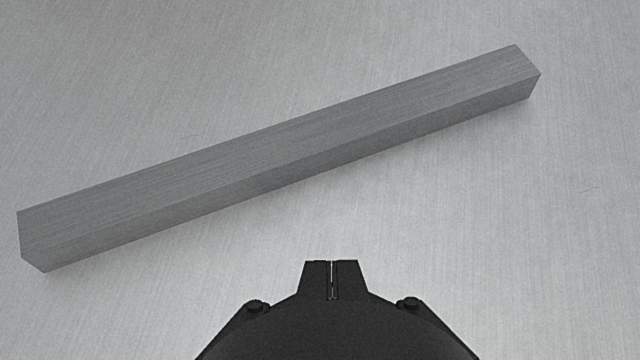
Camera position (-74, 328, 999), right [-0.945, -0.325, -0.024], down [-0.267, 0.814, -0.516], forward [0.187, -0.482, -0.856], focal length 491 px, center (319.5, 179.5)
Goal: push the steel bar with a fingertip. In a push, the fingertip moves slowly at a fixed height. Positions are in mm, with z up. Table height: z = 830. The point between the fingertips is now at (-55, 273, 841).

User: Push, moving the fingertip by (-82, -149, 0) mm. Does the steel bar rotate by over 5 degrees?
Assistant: No

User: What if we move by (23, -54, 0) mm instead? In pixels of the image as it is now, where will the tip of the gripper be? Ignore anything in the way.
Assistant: (319, 131)

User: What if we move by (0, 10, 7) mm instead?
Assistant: (321, 293)

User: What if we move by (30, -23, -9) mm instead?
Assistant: (277, 205)

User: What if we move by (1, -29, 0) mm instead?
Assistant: (353, 200)

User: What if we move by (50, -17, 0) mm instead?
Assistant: (218, 191)
